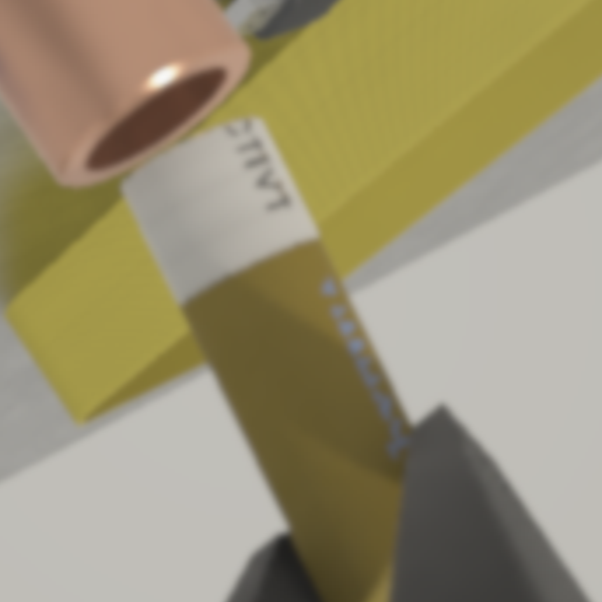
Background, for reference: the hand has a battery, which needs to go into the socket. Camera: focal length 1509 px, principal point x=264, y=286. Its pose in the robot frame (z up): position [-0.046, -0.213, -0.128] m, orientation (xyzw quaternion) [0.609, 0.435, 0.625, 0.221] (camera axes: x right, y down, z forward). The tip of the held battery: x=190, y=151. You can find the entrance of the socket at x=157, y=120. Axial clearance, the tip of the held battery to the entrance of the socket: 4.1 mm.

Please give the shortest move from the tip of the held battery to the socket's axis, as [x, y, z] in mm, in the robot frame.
[-0.2, -0.9, 0.0]
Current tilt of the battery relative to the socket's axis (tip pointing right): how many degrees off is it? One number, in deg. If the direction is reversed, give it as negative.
8.7
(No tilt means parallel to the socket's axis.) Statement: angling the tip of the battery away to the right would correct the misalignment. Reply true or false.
false
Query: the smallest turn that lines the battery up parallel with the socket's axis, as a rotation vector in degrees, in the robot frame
[-8, -5, 0]
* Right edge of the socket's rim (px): x=227, y=70
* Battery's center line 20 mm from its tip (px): x=286, y=347
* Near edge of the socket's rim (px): x=143, y=101
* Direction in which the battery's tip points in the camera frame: [-0.44, -0.89, 0.07]
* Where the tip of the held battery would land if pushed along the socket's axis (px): x=164, y=116
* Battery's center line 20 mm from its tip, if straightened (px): x=314, y=329
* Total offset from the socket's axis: 1 mm
